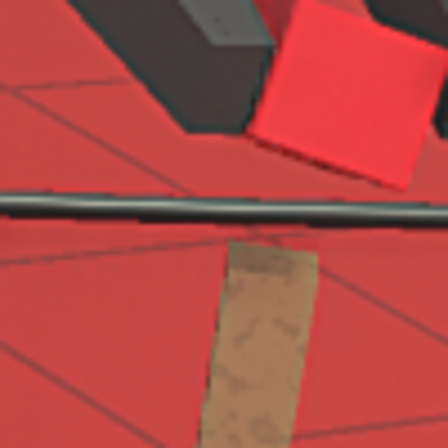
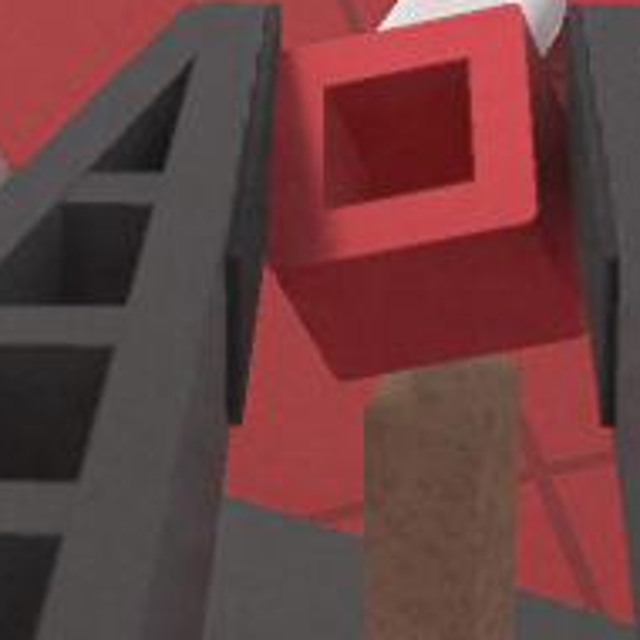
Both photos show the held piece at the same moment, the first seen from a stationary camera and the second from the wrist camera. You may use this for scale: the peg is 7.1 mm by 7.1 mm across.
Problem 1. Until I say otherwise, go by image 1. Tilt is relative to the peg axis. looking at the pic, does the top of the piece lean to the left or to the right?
right
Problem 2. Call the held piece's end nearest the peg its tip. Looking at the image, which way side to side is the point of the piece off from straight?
Left
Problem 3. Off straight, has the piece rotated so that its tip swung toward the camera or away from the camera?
Toward the camera
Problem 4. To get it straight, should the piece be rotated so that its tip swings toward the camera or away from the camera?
Away from the camera
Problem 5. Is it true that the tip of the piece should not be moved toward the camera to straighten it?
Yes
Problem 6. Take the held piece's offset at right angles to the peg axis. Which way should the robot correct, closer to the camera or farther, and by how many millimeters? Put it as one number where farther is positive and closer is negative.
+1.3 mm
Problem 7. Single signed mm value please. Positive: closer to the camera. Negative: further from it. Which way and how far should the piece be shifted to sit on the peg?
-1.3
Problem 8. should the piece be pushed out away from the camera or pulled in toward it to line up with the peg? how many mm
pushed out away from the camera, 1.3 mm
